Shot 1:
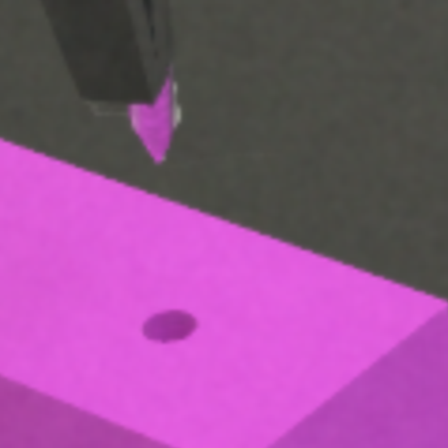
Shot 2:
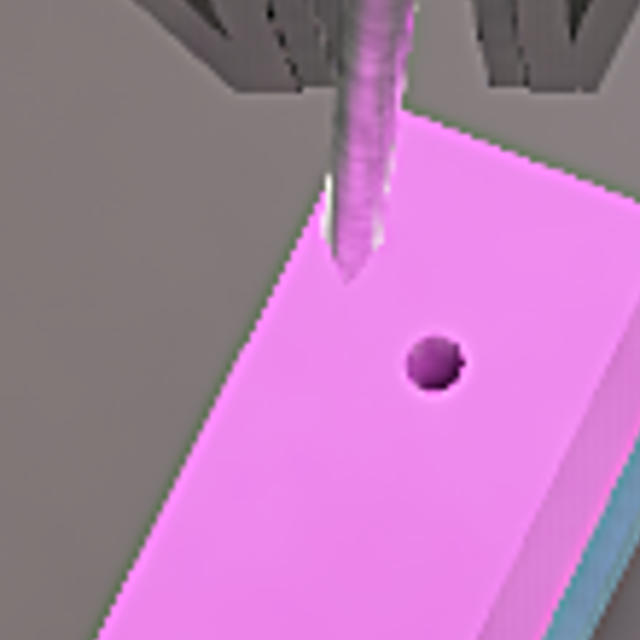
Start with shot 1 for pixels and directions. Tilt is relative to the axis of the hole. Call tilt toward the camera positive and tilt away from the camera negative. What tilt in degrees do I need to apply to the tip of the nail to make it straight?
+23°
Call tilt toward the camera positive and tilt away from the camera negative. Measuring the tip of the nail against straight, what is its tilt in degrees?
-23°
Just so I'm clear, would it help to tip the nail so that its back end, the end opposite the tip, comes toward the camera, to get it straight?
No
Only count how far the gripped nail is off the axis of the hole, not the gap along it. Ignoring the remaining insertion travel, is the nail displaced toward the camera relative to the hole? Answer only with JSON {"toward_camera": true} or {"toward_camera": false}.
{"toward_camera": false}
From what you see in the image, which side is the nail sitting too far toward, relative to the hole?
The right
